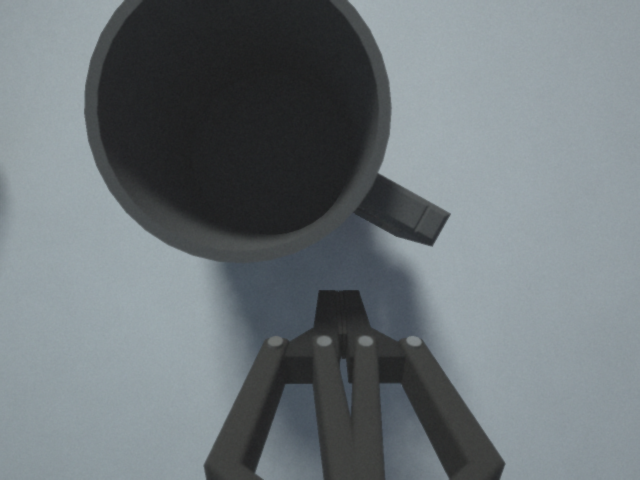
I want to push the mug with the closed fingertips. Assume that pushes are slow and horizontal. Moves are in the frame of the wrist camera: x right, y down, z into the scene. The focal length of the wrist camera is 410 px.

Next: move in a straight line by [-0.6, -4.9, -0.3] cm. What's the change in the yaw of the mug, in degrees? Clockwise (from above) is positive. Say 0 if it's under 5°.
-13

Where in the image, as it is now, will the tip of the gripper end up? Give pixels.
[322, 175]

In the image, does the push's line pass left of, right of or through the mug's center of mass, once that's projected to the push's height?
Right of it

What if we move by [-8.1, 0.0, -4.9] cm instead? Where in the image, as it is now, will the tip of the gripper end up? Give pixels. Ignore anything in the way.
[46, 330]

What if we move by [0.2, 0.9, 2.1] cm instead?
[339, 315]

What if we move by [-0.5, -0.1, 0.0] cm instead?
[326, 300]

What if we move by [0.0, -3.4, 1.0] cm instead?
[337, 216]

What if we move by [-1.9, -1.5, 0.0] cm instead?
[289, 263]

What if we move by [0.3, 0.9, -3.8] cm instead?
[353, 352]

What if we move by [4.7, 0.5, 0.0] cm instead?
[459, 314]

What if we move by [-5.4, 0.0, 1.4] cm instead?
[210, 297]
